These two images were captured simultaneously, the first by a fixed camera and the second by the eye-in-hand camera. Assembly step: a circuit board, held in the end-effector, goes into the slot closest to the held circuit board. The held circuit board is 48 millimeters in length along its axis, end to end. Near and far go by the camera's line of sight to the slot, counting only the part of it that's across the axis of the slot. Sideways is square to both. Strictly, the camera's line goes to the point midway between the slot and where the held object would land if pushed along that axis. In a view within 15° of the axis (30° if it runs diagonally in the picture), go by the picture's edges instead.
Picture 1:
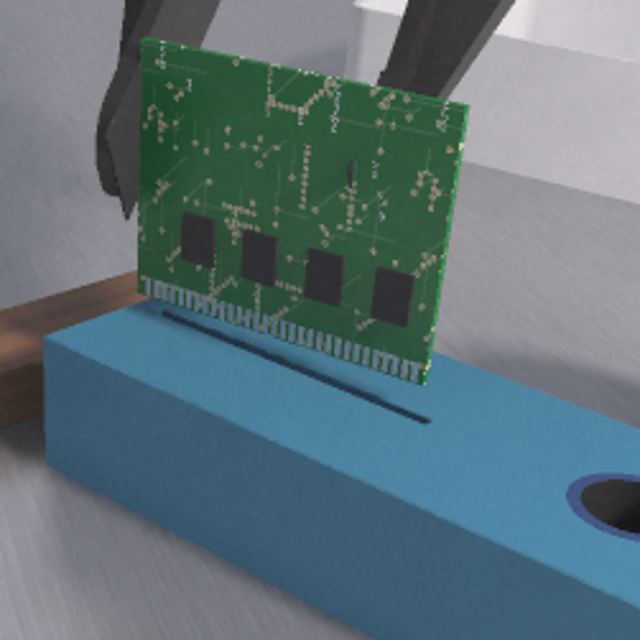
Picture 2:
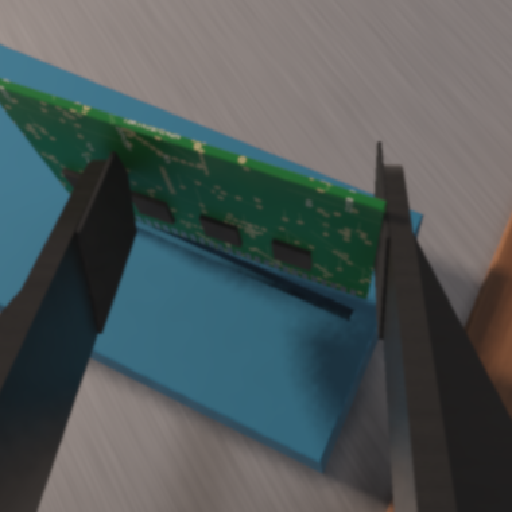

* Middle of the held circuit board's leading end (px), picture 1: (273, 335)
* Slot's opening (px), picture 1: (284, 362)
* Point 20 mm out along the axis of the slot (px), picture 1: (294, 260)
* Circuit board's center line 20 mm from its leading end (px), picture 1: (281, 231)
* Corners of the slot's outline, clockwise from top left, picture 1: (154, 312), (163, 308), (431, 419), (423, 423)
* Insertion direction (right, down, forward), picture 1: [-0.08, 0.82, 0.57]
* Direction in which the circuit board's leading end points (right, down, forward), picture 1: [-0.06, 0.83, 0.56]
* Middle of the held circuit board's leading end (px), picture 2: (216, 244)
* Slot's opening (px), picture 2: (207, 250)
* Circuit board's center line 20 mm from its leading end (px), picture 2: (202, 208)
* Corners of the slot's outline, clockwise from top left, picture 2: (79, 187), (353, 308), (347, 320), (73, 197)
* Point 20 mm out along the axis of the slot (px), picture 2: (191, 215)
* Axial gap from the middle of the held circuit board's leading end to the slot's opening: 5 mm
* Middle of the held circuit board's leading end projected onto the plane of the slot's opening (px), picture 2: (219, 252)
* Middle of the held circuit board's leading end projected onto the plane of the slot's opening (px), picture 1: (271, 359)
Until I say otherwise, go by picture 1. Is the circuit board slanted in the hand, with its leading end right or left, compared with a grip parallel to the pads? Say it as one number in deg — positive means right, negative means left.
0
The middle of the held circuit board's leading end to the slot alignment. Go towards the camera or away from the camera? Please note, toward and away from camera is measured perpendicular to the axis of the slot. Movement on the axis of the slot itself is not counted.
Towards
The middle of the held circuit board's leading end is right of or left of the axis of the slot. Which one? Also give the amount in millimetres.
2 mm left
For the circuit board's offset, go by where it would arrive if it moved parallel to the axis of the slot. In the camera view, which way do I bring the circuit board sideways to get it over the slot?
To the right
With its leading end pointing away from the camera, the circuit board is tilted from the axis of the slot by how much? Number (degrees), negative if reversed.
-1
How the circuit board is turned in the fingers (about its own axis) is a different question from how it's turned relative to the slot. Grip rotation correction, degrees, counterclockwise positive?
+18°
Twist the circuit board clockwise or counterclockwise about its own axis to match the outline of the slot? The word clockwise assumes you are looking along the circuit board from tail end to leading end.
Clockwise
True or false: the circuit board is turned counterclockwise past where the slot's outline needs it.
True
